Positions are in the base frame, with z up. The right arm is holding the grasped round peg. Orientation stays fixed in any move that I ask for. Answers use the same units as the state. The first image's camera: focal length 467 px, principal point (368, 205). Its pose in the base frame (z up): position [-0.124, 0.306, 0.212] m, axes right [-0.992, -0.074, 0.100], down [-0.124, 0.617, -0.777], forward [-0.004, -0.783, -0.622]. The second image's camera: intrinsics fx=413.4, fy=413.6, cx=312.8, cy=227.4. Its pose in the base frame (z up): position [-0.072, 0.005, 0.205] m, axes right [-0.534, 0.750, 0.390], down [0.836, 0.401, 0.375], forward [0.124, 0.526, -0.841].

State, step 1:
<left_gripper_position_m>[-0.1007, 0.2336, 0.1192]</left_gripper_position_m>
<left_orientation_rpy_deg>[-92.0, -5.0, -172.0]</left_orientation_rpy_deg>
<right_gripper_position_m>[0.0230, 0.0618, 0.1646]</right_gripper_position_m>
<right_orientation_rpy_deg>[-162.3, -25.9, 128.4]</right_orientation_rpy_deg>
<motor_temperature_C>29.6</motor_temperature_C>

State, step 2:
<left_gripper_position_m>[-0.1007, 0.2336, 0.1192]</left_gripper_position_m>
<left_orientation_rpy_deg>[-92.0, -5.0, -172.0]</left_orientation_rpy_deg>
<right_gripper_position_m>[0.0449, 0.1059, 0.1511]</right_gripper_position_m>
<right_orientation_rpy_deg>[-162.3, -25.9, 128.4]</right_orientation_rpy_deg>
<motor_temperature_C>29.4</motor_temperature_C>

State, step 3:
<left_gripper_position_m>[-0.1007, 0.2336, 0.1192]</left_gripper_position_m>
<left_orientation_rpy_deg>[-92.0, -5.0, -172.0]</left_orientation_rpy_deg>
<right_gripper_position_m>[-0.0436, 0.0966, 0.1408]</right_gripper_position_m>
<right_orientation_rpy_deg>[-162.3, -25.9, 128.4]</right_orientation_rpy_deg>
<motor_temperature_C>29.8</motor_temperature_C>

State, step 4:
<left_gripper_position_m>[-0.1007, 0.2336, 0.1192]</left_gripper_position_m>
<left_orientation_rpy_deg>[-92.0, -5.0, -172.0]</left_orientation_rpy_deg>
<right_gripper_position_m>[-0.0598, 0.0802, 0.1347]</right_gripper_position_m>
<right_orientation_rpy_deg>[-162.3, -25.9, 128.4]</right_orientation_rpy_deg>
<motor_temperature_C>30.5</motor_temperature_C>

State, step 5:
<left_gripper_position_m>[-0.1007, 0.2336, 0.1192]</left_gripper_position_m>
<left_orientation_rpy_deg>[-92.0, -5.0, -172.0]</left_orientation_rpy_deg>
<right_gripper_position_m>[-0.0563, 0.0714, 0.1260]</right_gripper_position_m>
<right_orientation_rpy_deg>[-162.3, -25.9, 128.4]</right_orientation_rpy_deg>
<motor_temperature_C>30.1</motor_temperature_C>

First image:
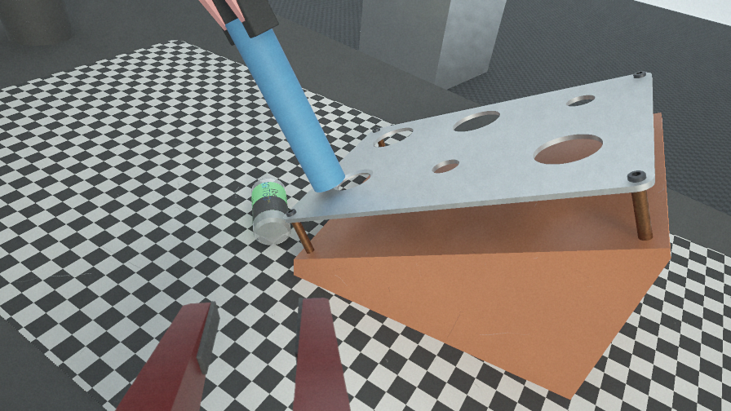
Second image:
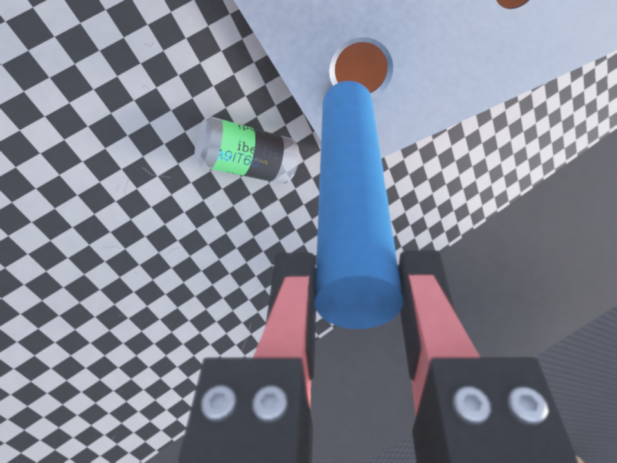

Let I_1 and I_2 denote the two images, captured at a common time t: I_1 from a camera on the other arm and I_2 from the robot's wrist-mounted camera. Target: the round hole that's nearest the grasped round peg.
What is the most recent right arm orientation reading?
[-162.3, -25.9, 128.4]

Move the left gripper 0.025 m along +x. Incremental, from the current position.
[0.0250, 0.0000, 0.0000]

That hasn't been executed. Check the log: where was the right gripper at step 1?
[0.0230, 0.0618, 0.1646]
